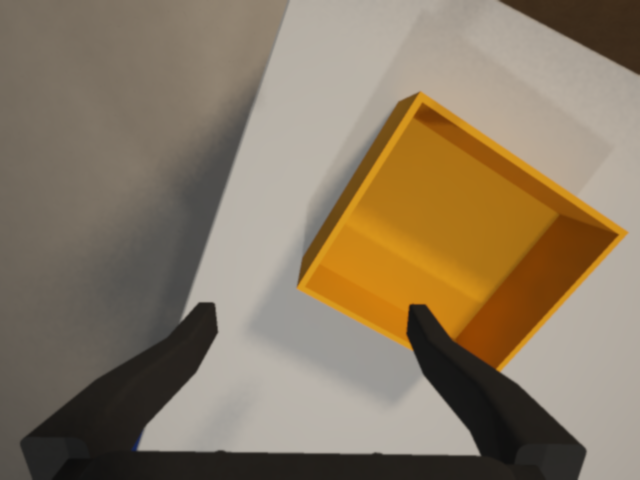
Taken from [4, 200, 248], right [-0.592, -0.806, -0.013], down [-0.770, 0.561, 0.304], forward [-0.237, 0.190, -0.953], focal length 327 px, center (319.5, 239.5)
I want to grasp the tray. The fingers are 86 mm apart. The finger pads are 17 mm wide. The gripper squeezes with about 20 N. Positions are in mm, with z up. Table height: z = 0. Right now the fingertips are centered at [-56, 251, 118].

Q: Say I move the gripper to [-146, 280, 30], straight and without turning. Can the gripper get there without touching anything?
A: No

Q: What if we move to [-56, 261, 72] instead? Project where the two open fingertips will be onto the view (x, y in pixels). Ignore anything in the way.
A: [229, 285] and [374, 286]

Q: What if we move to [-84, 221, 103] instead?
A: [307, 310] and [480, 312]

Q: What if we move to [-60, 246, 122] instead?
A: [227, 323] and [423, 325]

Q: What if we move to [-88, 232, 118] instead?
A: [293, 346] and [479, 347]
